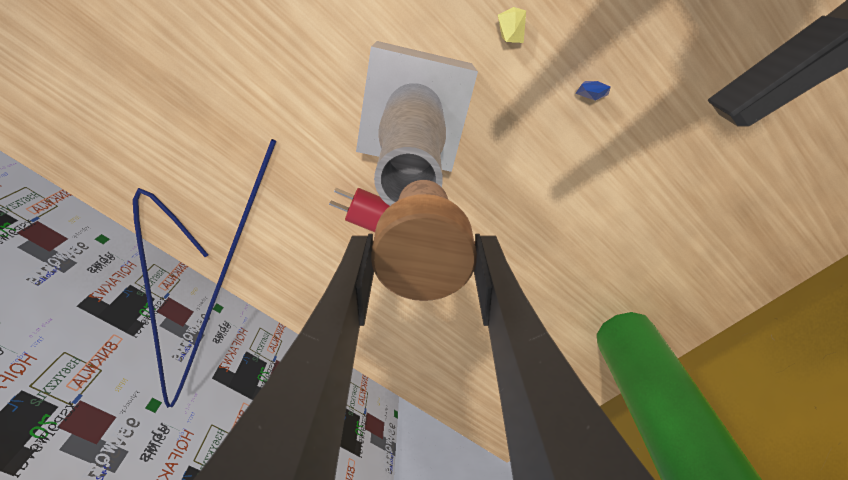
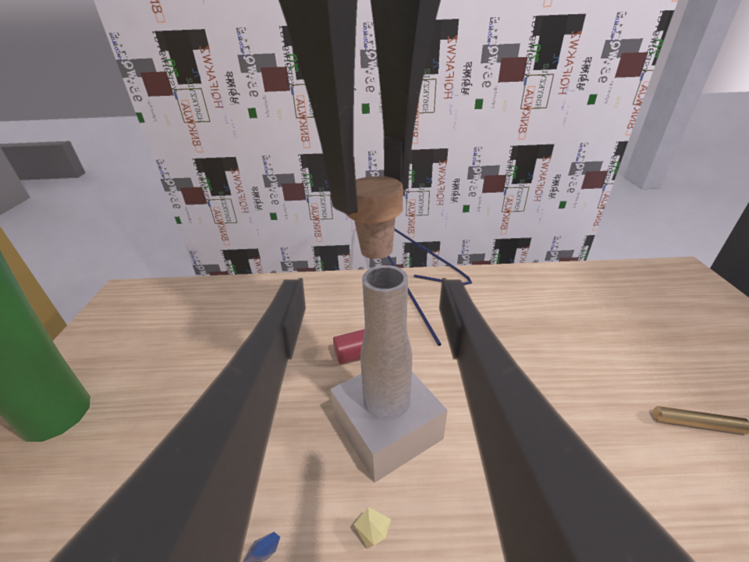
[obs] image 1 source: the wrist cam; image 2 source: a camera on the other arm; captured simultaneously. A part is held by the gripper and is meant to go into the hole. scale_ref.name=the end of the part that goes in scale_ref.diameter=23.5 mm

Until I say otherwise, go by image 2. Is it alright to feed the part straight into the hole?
Not yet. Move the part 4.8 mm right and 4.5 mm away from the camera. Then slide it straight in.
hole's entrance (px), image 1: (408, 180)
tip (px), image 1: (423, 202)
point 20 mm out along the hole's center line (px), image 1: (406, 199)
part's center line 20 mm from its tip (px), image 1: (423, 228)
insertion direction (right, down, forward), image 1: [0.00, -0.49, 0.87]
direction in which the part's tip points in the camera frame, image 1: [-0.01, -0.52, 0.85]
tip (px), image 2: (376, 250)
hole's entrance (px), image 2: (385, 277)
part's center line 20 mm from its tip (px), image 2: (374, 220)
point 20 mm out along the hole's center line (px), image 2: (384, 251)
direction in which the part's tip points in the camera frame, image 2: [0.06, 0.82, 0.57]
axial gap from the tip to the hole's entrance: 23.4 mm
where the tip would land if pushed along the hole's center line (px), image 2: (377, 282)
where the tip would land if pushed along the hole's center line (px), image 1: (423, 180)
